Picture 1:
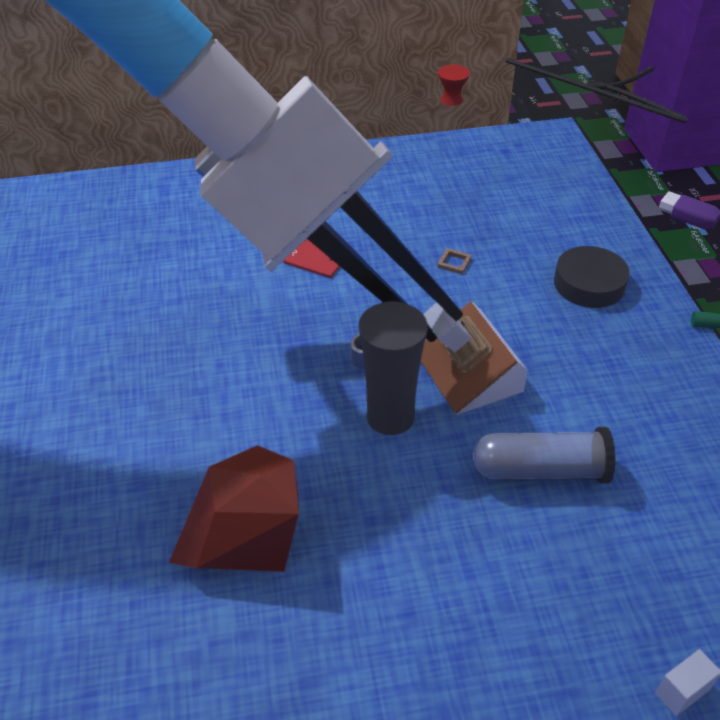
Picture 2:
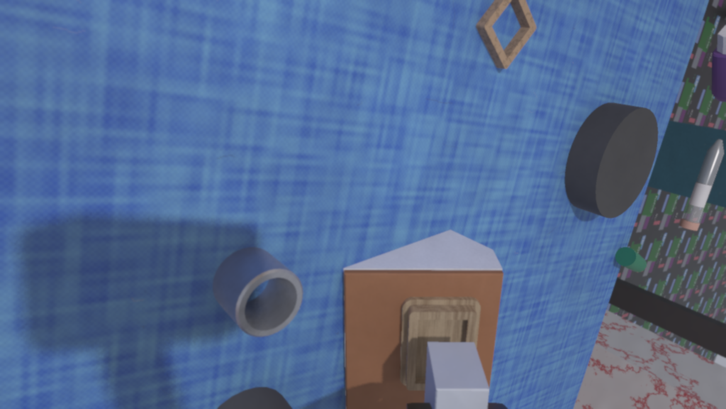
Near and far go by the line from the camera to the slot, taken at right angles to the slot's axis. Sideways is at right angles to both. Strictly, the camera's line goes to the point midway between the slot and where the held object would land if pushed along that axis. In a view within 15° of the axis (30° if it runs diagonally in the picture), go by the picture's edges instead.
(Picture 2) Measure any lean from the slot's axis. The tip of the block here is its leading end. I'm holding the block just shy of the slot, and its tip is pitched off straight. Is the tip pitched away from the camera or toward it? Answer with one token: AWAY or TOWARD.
AWAY

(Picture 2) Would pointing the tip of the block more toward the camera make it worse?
No

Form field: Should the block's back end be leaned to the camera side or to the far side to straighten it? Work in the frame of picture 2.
The back end should be leaned 2° to the far side.

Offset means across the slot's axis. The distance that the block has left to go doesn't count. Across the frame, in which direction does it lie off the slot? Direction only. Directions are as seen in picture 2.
right

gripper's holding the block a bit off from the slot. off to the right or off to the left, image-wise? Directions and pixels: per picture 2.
to the right

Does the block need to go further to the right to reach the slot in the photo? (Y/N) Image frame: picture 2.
N
